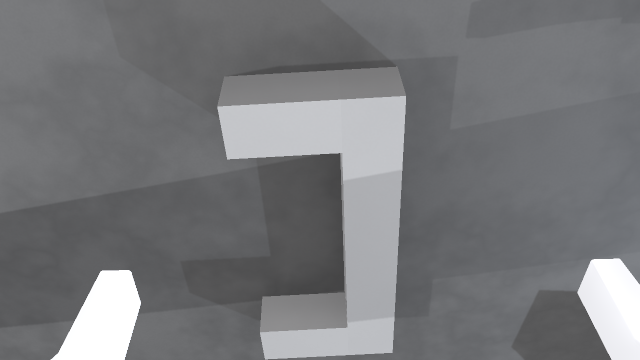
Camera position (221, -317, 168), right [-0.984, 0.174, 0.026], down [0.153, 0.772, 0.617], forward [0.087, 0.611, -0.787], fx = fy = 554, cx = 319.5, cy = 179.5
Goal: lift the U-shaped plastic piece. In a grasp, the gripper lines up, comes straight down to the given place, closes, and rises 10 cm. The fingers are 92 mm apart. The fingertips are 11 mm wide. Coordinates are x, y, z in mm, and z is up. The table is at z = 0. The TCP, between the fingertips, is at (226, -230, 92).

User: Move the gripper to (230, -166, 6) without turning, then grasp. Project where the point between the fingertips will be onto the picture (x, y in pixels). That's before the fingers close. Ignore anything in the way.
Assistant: (354, 224)

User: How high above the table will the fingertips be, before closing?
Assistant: 6 mm

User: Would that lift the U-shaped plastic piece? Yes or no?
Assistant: Yes

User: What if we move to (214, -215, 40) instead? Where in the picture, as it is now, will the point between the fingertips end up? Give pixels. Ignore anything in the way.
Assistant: (393, 175)

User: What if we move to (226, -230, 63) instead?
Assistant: (351, 194)

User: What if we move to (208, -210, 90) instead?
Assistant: (452, 325)

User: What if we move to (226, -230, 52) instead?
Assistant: (348, 166)

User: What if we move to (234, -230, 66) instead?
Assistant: (319, 206)

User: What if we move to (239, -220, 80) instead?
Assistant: (310, 279)

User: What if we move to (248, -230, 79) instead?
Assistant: (261, 253)
